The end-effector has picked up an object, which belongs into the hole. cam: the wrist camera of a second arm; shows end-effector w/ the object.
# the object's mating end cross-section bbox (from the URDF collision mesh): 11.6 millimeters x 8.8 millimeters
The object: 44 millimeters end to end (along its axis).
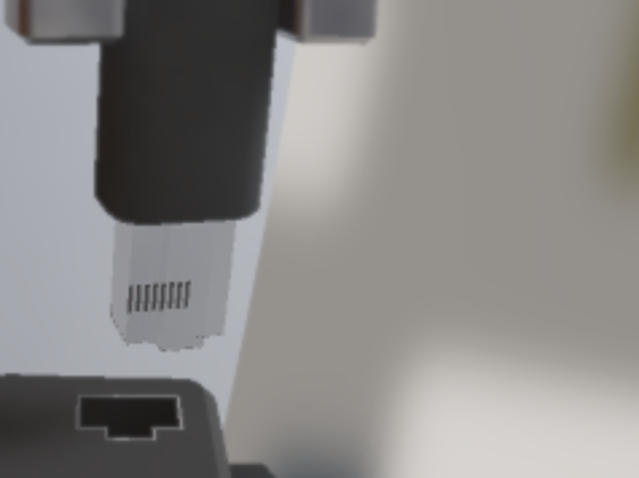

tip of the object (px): (166, 327)
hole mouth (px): (129, 412)
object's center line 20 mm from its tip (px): (179, 160)
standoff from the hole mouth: 11.6 mm
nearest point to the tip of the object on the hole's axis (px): (133, 326)
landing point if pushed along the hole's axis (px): (160, 412)
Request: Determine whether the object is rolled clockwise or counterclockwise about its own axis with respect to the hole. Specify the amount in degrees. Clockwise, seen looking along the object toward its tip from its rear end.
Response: 15° counterclockwise
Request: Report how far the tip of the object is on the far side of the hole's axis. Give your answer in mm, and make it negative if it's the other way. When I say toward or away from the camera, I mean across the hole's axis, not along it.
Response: 0.4
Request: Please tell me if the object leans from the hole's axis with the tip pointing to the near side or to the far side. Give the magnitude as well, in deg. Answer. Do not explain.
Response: 1° to the far side
